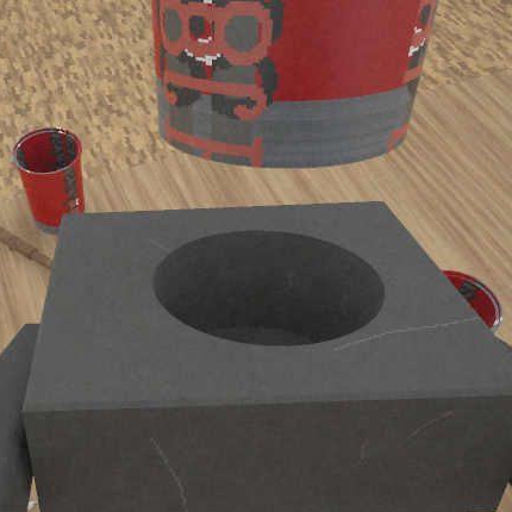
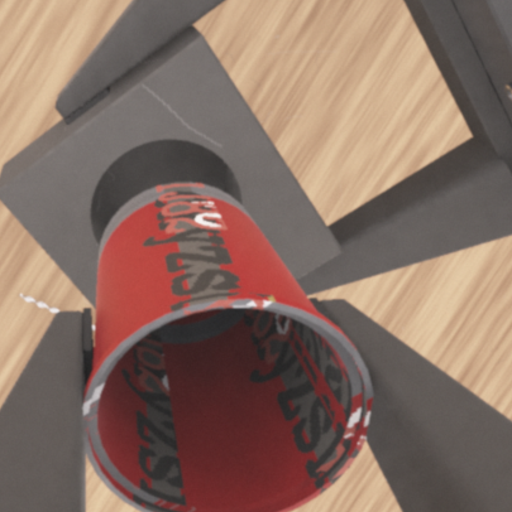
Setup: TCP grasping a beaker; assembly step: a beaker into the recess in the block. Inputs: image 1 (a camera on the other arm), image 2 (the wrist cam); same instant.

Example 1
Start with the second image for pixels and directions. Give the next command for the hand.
It's lined up and straight, so push it straight in.
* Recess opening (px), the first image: (265, 279)
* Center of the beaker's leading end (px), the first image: (278, 125)
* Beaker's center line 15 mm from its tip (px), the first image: (287, 20)
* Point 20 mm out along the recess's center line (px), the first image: (274, 172)
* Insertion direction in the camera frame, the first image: [0.04, 0.83, 0.55]
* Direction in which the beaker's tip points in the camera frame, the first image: [0.04, 0.83, 0.55]
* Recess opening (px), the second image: (165, 213)
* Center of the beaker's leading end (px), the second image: (178, 258)
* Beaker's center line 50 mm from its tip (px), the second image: (215, 388)
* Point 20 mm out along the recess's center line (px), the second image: (174, 244)
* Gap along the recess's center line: 28 mm
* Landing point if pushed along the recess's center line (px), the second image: (165, 213)
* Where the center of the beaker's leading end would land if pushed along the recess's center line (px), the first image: (265, 279)
